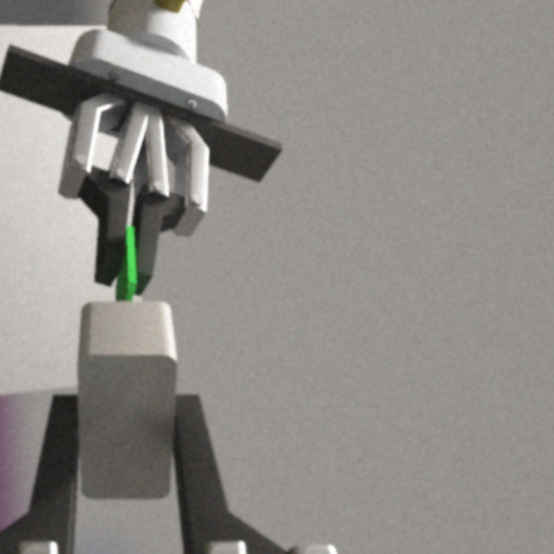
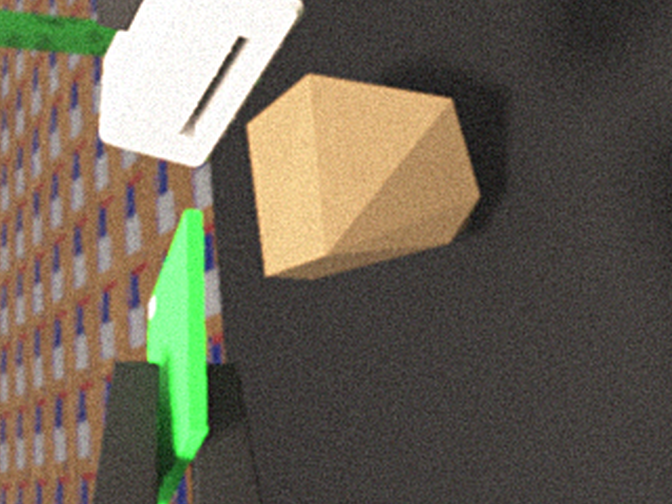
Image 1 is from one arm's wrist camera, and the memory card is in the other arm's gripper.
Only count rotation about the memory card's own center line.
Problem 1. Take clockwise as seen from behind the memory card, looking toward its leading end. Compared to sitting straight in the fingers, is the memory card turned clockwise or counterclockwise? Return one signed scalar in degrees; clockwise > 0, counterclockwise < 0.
11.8

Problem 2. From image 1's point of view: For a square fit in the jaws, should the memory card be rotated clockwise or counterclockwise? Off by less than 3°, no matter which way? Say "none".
clockwise

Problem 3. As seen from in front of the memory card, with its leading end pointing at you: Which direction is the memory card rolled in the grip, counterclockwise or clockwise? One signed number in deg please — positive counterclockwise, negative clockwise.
11.8
